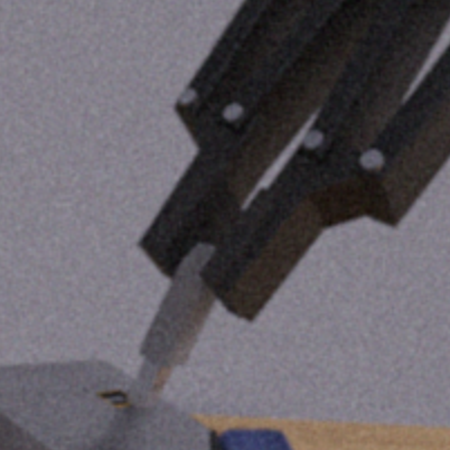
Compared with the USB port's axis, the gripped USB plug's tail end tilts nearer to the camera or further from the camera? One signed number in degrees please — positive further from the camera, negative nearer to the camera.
1
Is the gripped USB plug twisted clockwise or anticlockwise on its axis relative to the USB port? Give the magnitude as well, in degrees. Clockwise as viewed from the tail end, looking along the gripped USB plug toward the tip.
Anticlockwise, 5 degrees
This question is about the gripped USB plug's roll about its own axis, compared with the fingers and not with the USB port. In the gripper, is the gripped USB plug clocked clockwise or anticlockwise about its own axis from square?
Anticlockwise
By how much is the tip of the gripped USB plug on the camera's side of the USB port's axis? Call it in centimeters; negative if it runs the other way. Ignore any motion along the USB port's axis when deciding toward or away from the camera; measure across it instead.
-0.5
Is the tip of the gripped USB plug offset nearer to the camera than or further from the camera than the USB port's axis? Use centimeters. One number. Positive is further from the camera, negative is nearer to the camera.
0.5
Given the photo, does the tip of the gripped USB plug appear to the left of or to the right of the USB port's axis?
Right
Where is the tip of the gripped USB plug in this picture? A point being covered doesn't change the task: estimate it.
(140, 402)
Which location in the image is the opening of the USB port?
(117, 398)
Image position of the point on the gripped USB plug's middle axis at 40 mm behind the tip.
(213, 253)
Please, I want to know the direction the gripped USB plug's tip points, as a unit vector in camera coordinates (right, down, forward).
[-0.43, 0.90, 0.09]
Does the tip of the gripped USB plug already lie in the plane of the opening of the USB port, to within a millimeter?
Yes
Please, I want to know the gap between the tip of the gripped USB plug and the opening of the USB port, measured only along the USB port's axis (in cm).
0.0 cm
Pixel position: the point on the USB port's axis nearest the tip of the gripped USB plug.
(118, 397)
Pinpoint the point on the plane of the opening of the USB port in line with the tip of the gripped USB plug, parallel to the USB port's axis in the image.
(139, 403)
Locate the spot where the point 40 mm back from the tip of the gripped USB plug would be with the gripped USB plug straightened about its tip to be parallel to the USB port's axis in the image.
(217, 255)
